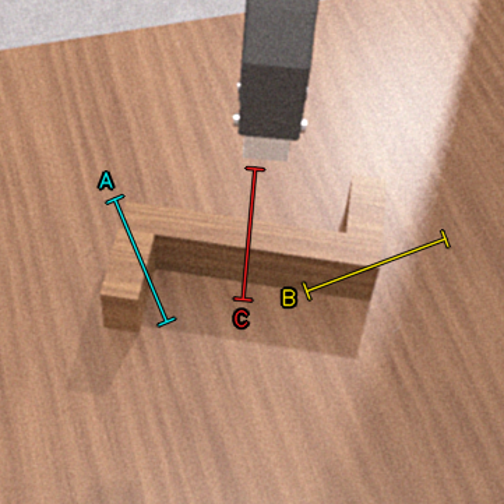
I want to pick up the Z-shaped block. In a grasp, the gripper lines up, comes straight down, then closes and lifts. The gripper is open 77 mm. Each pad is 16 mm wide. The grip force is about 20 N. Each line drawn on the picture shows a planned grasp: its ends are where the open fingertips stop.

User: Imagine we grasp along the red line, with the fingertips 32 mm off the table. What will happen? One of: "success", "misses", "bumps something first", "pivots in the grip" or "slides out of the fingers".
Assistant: misses
